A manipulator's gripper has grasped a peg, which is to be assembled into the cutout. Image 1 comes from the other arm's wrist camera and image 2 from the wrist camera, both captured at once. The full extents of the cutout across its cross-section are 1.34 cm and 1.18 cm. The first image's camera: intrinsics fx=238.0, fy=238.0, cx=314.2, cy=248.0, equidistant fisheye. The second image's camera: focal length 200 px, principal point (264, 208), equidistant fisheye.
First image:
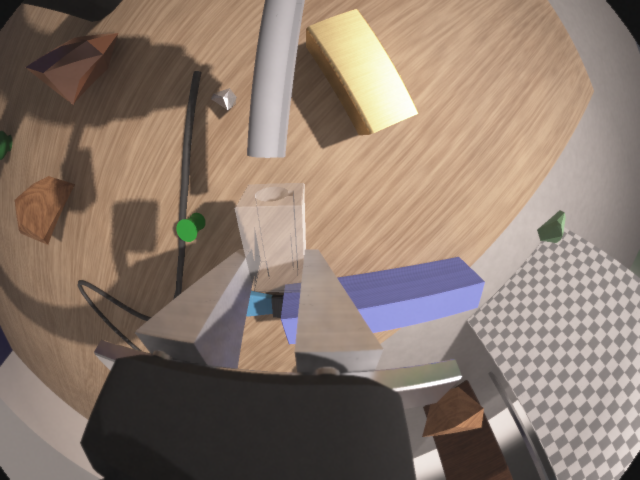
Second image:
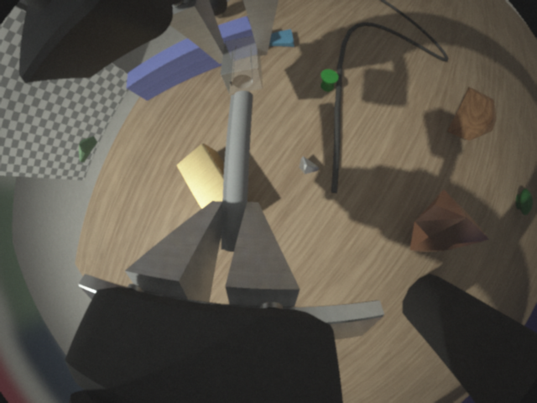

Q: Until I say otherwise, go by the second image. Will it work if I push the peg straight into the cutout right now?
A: No. Swing the peg's back end 4° right and 11° to the near side, pivoting on its tip. Twist it 8° counterclockwise, as seen from its back end. Shift the peg 0.7 mm left and 2.2 mm to the far side. Then slide it straight in.
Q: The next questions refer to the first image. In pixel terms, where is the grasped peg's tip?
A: (263, 155)
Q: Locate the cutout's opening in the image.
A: (271, 193)
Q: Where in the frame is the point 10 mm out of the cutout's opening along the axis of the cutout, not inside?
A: (269, 166)
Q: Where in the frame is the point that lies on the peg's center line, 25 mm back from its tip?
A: (270, 77)
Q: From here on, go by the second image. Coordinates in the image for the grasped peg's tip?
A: (243, 95)
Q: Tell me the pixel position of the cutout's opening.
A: (242, 81)
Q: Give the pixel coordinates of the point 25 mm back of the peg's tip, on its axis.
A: (240, 136)
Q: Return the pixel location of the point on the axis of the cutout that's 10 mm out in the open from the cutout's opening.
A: (242, 92)
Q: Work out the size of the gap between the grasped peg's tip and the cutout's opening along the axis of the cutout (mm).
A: 14.6
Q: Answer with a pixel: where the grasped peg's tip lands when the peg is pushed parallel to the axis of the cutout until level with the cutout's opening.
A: (243, 79)
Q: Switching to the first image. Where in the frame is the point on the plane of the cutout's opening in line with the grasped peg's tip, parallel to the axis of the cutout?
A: (267, 196)
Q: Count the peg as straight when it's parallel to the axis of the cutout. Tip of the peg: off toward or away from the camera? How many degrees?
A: Toward, 8°
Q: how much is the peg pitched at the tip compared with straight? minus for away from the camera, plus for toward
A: +8°
